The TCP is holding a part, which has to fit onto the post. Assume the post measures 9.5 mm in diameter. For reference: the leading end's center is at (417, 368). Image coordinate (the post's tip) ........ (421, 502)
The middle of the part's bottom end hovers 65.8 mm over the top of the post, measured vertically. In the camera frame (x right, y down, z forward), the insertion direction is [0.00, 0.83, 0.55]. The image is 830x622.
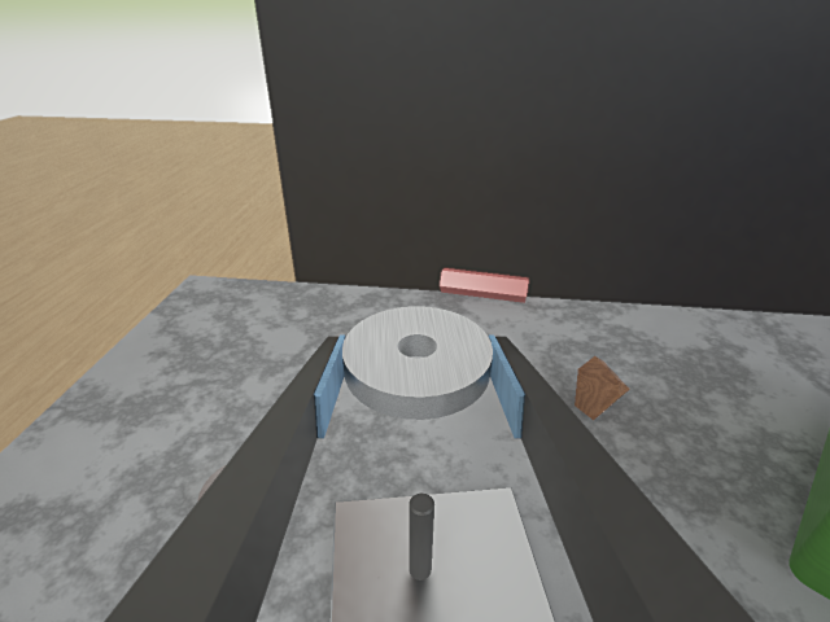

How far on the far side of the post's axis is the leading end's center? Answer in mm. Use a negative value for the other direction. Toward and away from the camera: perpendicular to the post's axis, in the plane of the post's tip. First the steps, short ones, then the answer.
Leading end at (417, 368), post at (421, 502)
Gap along the axis ≈ 65.8 mm
Pushed straight on, it lands at (415, 507)
Its miss has a component of 4.9 px toward the camera
Scale that way ≈ 2.37 px/mm
Offset = 4.9 / 2.37 = 2.1 mm
Answer: -2.1
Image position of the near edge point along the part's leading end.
(415, 420)
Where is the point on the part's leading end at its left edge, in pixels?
(345, 366)
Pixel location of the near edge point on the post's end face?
(421, 512)
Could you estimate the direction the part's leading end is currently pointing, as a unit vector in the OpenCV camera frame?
[0.00, 0.83, 0.55]
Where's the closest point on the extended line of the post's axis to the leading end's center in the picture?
(425, 363)
